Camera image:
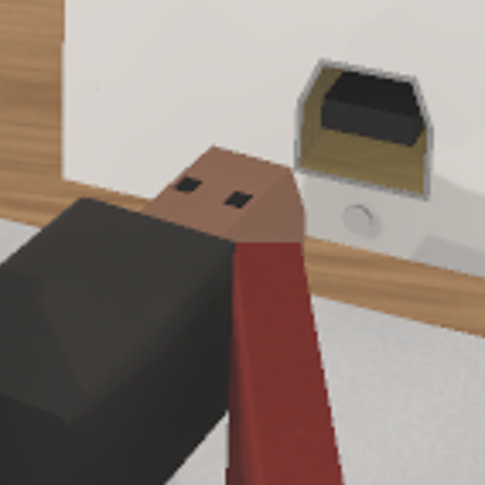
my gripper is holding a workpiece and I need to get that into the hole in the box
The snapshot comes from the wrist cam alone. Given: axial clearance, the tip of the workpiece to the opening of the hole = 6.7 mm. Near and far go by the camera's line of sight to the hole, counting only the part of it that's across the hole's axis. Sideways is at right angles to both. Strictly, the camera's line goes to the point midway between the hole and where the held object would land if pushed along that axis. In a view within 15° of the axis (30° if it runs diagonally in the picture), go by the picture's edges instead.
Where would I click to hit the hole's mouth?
[363, 127]
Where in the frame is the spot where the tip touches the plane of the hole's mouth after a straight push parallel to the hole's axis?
[284, 159]
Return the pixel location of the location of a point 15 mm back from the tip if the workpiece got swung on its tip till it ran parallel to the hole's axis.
[162, 322]
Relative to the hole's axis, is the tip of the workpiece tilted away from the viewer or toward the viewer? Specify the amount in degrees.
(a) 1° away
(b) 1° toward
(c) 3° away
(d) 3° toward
d
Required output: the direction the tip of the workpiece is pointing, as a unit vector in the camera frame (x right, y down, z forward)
[0.50, -0.27, 0.83]
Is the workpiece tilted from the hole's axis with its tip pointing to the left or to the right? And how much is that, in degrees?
5° right
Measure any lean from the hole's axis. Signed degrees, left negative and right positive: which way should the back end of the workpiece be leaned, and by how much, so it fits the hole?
+5°
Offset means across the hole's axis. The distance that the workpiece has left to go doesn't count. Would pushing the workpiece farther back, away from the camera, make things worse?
Yes
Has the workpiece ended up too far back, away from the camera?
Yes
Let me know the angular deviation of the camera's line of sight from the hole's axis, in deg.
31
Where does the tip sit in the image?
[250, 204]
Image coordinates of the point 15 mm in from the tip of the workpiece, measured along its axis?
[138, 315]
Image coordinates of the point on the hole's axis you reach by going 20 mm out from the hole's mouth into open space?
[262, 274]
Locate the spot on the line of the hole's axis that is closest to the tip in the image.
[332, 172]
